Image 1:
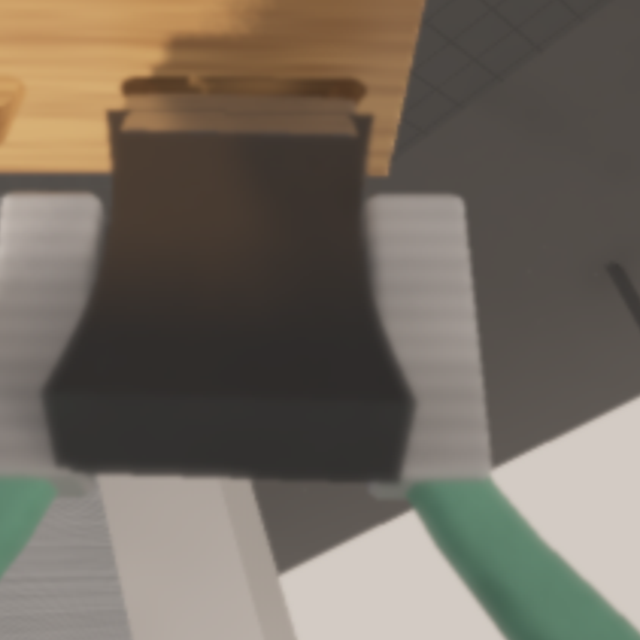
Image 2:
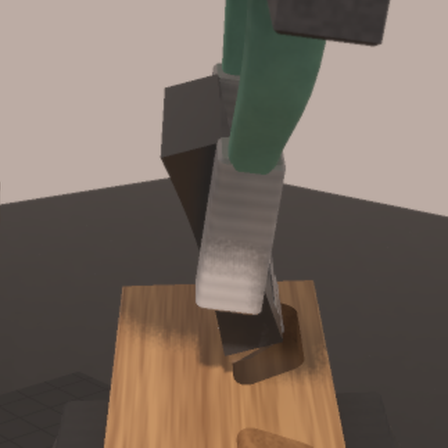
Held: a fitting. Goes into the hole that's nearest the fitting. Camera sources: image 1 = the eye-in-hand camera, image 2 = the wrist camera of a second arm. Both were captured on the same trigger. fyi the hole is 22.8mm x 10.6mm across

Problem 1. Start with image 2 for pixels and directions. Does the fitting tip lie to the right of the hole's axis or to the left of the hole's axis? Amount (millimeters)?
1 mm left

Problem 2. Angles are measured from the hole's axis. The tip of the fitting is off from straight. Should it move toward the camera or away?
toward

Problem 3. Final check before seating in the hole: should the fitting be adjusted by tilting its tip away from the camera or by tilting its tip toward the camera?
It should be adjusted by tilting its tip 1.5° toward the camera.

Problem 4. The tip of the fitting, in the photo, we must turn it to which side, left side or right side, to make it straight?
left

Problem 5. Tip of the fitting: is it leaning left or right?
Right.
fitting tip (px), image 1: (240, 115)
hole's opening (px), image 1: (242, 116)
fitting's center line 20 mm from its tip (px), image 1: (234, 256)
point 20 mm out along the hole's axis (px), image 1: (240, 293)
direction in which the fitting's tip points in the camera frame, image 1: [0.04, -0.67, 0.74]
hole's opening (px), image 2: (265, 335)
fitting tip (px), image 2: (259, 332)
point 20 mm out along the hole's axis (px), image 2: (262, 217)
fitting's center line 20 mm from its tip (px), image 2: (224, 219)
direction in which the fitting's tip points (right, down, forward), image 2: [0.28, 0.92, 0.26]
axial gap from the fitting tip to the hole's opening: 1 mm
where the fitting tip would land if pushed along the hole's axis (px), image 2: (259, 336)
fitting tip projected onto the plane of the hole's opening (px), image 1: (240, 109)

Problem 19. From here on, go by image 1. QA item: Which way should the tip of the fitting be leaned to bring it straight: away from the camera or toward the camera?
The tip should be leaned 13.7° toward the camera.

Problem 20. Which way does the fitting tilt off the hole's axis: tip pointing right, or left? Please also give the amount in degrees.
0.8° right

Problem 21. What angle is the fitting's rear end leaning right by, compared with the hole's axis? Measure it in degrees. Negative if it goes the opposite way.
-0.8
